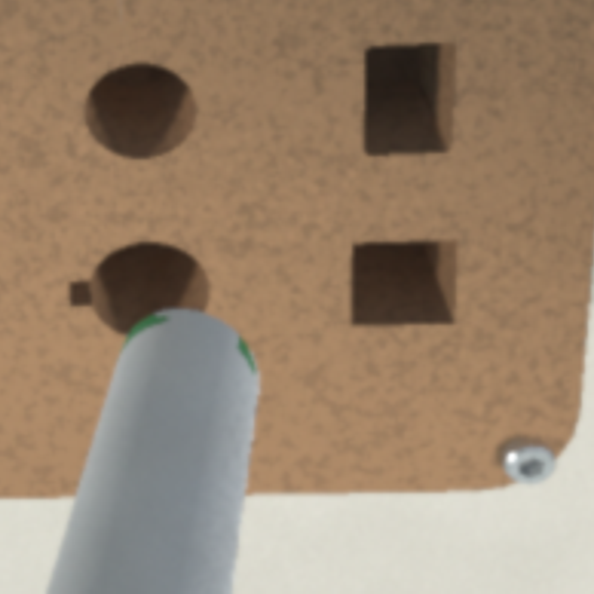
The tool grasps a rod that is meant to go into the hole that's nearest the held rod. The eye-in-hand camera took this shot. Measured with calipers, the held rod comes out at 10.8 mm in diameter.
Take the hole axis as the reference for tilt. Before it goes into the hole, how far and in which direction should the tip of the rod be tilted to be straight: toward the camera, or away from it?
12.8° toward the camera

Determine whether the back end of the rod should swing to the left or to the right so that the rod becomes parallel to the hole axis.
right

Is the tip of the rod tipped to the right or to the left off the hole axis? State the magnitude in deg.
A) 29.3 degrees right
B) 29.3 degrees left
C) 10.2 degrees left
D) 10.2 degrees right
D

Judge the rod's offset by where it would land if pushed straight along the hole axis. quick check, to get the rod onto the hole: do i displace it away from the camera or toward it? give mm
away from the camera, 1 mm

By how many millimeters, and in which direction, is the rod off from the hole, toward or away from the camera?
1 mm toward the camera

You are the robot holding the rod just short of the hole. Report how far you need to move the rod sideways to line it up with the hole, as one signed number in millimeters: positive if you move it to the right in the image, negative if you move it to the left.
-1 mm

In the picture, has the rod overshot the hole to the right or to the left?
It has overshot to the right.
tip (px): (188, 373)
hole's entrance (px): (140, 111)
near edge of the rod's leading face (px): (183, 309)
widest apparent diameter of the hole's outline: 112 px
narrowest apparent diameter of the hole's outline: 95 px
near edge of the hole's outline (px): (134, 63)
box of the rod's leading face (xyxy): [119, 309, 258, 437]
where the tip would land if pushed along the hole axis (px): (153, 104)
